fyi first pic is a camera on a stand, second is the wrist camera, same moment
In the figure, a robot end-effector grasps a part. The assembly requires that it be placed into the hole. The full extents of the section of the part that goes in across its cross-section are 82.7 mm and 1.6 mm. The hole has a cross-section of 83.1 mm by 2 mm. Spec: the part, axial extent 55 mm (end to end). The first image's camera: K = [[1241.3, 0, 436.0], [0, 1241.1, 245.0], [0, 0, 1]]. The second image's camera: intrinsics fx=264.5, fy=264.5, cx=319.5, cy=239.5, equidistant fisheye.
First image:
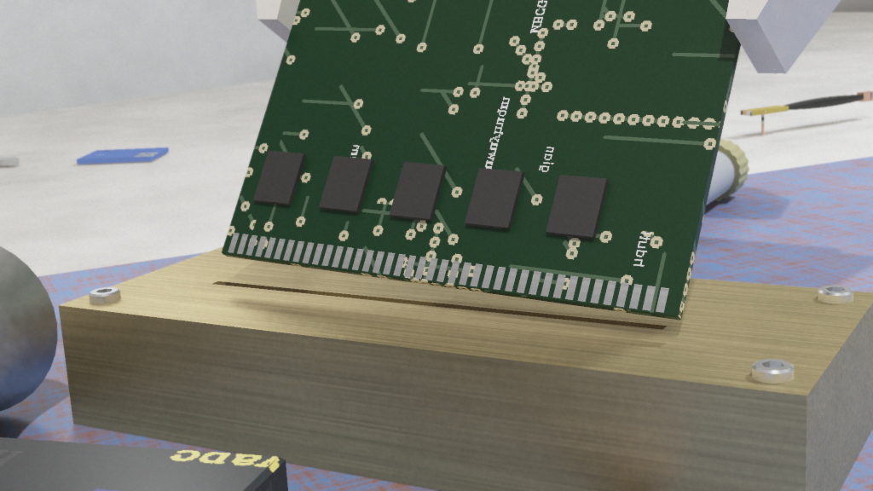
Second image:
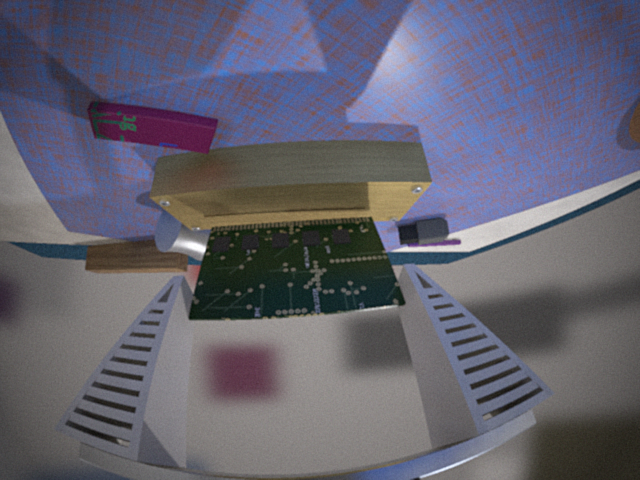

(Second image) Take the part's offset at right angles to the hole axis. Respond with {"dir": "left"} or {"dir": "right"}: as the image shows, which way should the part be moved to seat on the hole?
{"dir": "left"}

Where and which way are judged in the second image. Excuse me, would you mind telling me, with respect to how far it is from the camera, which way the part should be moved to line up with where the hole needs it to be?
Nearer the camera

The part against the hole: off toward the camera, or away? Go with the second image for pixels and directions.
away

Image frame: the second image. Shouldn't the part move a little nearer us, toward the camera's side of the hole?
Yes

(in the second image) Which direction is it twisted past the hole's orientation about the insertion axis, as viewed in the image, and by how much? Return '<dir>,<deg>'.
clockwise,2

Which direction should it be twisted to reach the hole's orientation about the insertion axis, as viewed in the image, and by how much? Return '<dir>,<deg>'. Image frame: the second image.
counterclockwise,2

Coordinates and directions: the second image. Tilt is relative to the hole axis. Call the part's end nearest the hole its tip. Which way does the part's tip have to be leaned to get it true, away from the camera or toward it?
Toward

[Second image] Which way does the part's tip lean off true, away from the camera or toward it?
Away
